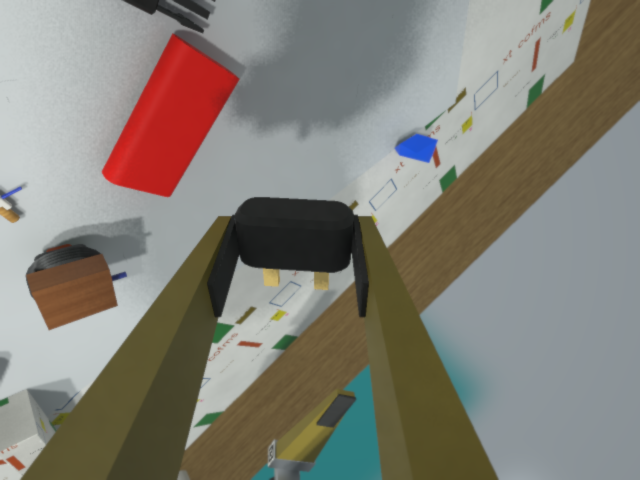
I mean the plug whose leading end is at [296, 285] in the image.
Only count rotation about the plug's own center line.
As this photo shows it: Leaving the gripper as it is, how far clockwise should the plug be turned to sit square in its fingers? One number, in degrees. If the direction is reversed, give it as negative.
-5
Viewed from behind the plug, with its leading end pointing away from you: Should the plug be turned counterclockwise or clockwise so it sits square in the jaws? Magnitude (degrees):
counterclockwise, 5 degrees
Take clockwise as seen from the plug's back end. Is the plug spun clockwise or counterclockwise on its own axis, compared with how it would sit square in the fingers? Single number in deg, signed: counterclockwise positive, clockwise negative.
-5
